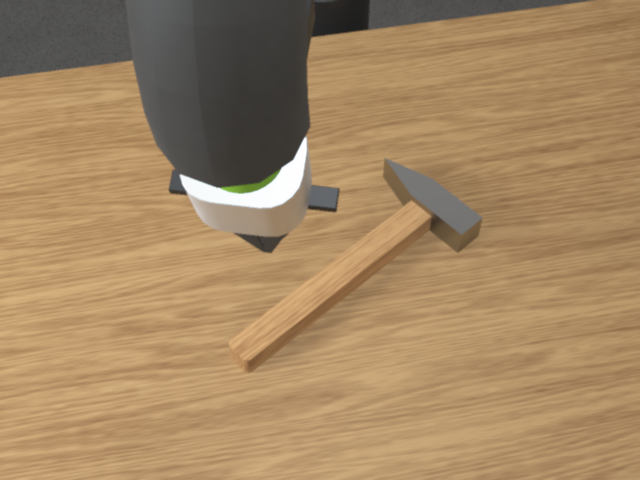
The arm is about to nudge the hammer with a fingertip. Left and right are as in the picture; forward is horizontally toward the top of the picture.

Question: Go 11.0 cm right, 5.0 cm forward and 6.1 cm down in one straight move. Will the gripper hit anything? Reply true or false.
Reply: false
